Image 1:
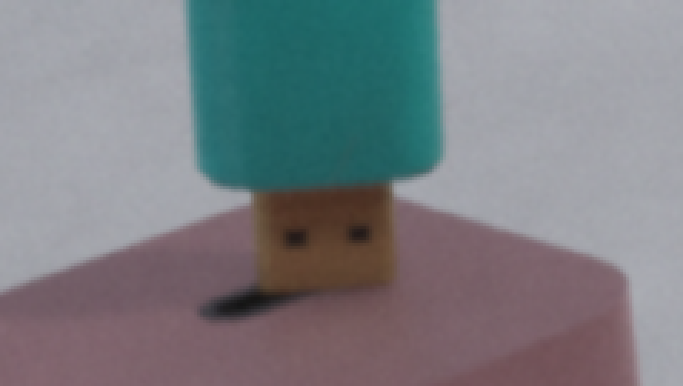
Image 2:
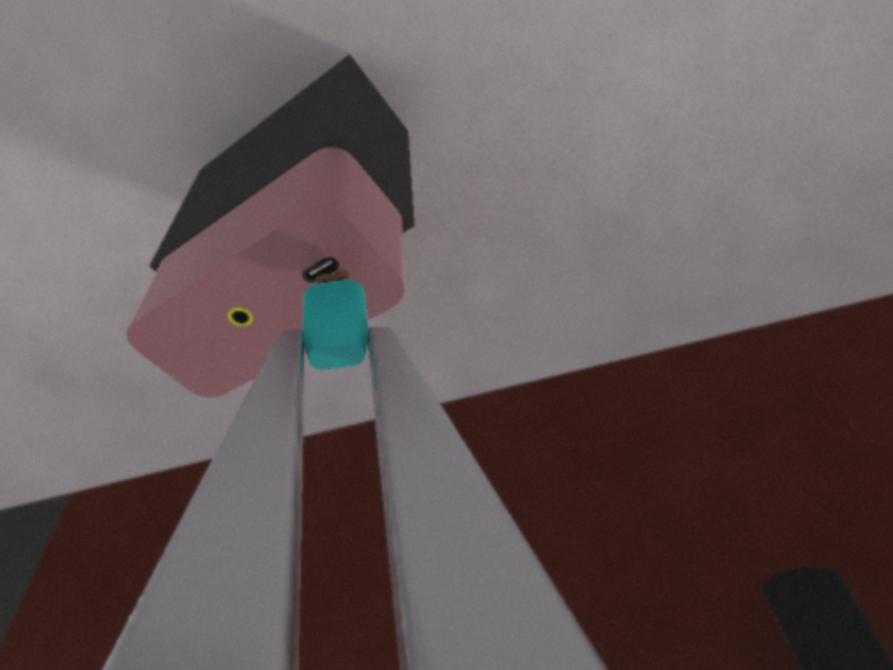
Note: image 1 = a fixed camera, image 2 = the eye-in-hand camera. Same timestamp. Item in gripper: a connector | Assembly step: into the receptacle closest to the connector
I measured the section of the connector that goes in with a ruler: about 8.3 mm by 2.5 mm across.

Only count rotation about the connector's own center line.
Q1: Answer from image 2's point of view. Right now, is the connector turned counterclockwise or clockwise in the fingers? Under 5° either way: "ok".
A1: Counterclockwise
